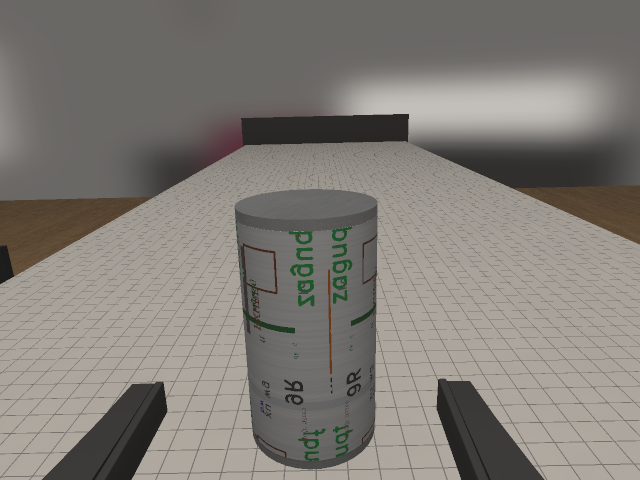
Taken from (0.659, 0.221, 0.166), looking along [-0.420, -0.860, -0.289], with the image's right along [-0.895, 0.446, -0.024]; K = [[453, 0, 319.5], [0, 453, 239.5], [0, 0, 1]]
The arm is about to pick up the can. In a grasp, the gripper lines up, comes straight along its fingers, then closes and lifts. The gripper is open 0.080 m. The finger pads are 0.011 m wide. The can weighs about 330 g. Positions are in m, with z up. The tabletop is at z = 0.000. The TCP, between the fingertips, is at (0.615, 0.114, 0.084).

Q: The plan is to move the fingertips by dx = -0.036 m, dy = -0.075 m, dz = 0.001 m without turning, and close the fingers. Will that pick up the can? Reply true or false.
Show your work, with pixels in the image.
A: Open fingertips: (220, 284) and (390, 282)
Their height above the table: 0.085 m
Way in: clear.
The fingers overlap it by 0.024 m from their tips.
Width at the pads: 0.062 m
Once gripped, the pads press on it about 15° from head-on.
Weight: about 330 g
Center of mass: (310, 320)
The pads can hold that.
Answer: true
